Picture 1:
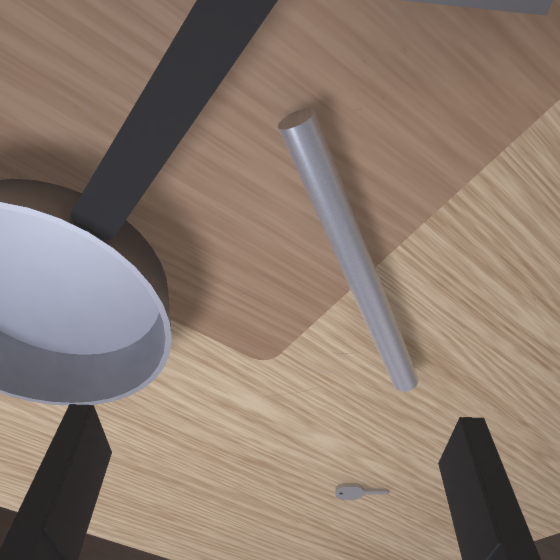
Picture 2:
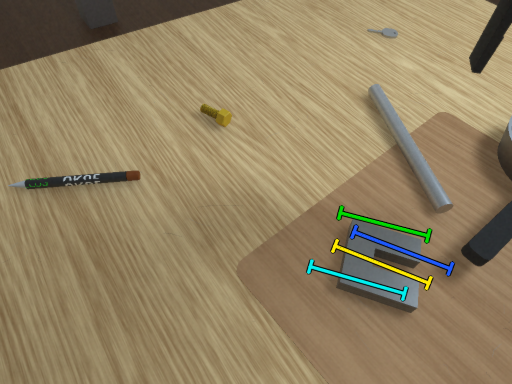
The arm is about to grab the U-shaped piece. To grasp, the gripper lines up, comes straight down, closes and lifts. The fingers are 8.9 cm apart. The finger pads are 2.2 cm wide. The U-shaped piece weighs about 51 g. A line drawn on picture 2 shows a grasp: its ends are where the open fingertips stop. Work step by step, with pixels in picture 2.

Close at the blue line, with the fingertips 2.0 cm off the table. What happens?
Open fingertips: (354, 231) and (450, 268)
Way in: clear.
Between the pads: nothing. They close 0.5 cm short of it.
Answer: The fingers miss it, and close on air.
